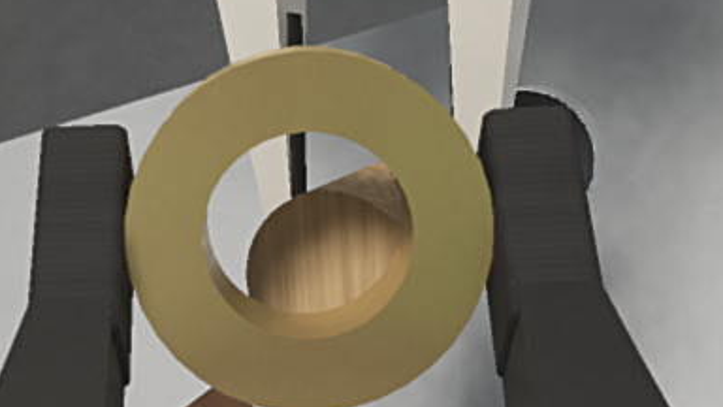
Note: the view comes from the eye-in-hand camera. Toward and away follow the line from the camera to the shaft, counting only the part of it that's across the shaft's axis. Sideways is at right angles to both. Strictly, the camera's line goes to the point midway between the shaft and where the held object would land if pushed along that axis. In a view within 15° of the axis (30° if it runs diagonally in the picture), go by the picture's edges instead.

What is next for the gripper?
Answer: Swing the gripped ring's rear end 10 degrees up in the image and 18 degrees away from the camera, pivoting on its leading end. Move the gripped ring 7.4 mm down in the image and 3.8 mm away from the camera. Then guide it straight on.
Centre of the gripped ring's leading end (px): (304, 218)
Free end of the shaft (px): (329, 279)
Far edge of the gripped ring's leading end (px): (162, 306)
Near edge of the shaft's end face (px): (405, 239)
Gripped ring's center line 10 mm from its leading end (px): (306, 233)
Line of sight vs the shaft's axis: 21 degrees
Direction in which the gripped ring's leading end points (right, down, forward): [0.07, -0.23, 0.97]
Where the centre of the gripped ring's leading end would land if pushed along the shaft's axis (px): (326, 208)
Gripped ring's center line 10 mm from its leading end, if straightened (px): (272, 233)
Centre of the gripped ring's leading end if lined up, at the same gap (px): (308, 292)
